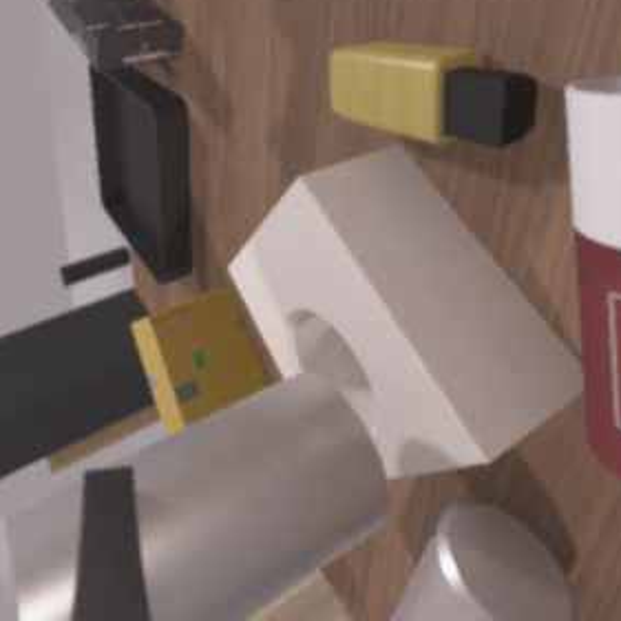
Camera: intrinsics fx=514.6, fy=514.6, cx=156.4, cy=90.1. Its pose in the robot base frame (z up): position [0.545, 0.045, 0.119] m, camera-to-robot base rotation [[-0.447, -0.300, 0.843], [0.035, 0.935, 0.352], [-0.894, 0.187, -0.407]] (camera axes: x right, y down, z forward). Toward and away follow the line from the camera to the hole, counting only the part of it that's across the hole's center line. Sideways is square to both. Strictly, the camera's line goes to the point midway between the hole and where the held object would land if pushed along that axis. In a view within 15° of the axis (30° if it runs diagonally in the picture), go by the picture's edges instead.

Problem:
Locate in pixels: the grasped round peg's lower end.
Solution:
(340, 441)
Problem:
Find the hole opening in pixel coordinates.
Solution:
(326, 374)
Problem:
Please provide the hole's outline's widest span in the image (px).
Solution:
134 px
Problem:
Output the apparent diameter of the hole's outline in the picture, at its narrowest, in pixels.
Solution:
57 px
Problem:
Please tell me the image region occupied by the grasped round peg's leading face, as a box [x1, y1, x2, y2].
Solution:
[300, 378, 388, 511]
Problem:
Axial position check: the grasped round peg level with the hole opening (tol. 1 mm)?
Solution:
no
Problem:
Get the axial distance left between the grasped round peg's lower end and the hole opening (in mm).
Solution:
15.5 mm
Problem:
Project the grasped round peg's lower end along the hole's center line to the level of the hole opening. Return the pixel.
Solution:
(391, 410)
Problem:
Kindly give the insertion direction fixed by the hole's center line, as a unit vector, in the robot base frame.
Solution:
[0.00, 0.00, -1.00]
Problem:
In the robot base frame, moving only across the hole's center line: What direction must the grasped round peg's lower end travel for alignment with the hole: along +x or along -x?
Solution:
+x
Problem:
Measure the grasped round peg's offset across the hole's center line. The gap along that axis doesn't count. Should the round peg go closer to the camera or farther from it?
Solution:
Farther
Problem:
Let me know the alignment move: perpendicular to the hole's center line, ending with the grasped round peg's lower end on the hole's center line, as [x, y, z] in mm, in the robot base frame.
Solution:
[19.5, 9.0, 0.0]
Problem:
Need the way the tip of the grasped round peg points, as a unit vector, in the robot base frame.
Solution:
[-0.02, 0.02, -1.00]
